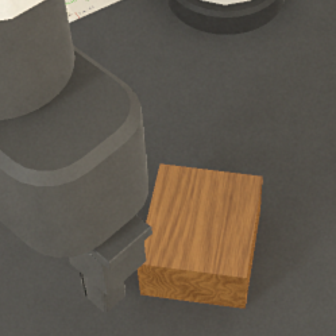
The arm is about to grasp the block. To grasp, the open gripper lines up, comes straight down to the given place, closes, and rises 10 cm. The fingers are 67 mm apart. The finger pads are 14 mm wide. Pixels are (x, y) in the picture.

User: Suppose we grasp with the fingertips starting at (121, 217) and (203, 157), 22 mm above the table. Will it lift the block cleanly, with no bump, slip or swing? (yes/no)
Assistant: no
